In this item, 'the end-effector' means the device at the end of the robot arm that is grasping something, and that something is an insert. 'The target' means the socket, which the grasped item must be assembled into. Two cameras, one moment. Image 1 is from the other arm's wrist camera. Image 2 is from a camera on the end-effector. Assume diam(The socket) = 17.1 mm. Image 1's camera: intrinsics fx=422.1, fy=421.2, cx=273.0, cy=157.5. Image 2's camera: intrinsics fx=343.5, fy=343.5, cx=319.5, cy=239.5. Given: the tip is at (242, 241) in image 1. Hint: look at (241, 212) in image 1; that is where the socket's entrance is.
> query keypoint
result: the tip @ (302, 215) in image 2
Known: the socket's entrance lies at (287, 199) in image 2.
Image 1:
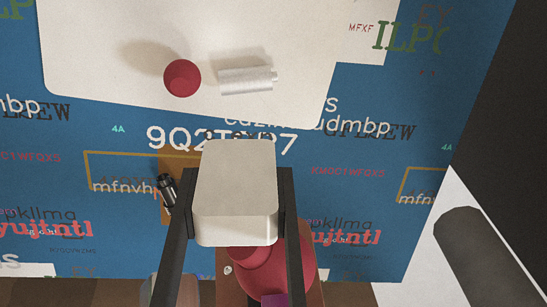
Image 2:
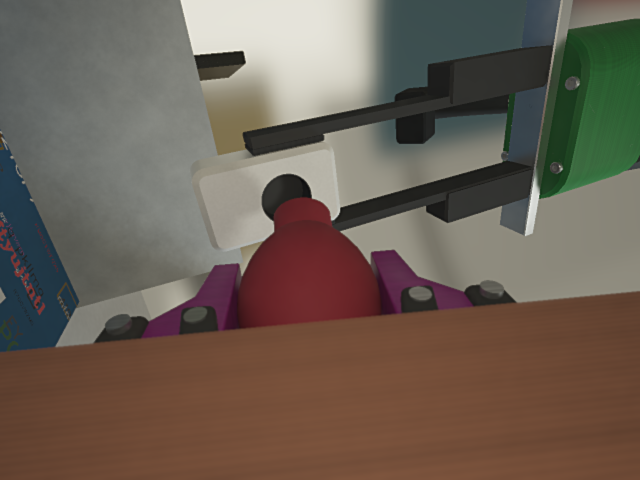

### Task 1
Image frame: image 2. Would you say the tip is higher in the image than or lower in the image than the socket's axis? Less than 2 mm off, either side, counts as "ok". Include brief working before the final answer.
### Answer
Tip at (302, 215), socket at (287, 199)
Gap along the axis ≈ 15.7 mm
Pushed straight in, it lands at (287, 199)
Its miss has a component of 0.0 px down in the image
Scale that way ≈ 2.85 px/mm
Offset = 0.0 / 2.85 = 0.0 mm
Answer: ok
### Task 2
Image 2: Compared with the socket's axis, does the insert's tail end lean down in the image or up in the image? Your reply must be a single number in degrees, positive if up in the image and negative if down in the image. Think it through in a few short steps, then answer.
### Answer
Tip at (302, 215)
30 mm back along its center line: (310, 310)
If it were straight, that would be at (345, 259)
The difference has a component of 56.4 px down in the image
At about 3.59 px/mm, that's 56.4 / 3.59 = 15.7 mm
Its tail end leans asin(15.7 / 30) = 32° that way, so its tip points up in the image
Answer: -32
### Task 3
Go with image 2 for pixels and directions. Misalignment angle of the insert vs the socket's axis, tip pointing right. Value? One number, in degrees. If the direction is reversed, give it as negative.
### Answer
13
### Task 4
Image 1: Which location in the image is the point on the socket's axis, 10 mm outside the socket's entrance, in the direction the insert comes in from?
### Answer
(242, 231)
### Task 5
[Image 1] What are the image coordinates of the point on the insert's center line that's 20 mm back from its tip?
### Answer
(266, 257)
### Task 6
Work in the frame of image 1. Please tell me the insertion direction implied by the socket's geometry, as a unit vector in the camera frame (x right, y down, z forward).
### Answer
[0.01, -0.82, -0.57]
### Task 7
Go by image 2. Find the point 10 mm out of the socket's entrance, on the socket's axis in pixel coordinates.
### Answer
(296, 209)
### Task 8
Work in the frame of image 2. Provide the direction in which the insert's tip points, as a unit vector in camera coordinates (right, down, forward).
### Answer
[-0.10, -0.83, 0.55]
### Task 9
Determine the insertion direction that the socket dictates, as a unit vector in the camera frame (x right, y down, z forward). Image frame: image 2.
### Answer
[-0.37, -0.39, 0.84]
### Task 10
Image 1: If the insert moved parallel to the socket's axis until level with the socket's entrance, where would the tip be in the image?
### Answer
(241, 212)
